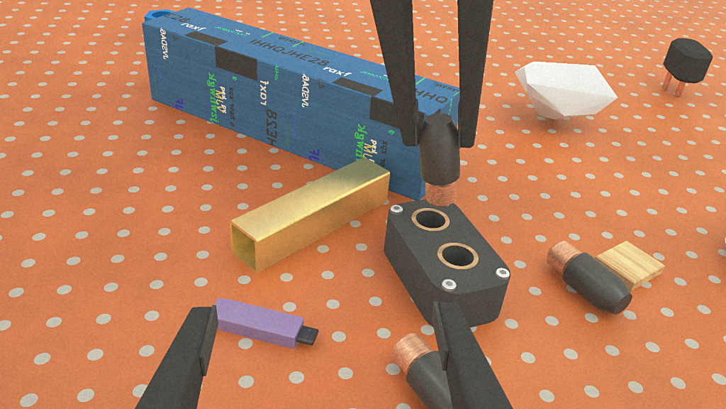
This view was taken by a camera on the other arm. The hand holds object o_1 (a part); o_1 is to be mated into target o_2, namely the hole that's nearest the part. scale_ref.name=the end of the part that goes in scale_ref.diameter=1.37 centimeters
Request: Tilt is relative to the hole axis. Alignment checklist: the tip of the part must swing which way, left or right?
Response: left
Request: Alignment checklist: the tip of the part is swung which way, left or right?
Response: right
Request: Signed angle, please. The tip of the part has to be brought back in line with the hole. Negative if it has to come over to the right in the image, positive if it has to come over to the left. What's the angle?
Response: 10°
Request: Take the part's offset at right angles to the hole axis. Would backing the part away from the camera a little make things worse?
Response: No
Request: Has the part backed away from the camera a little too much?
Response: No
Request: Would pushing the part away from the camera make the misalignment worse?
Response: No
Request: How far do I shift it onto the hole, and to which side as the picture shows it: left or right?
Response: 3 mm to the left
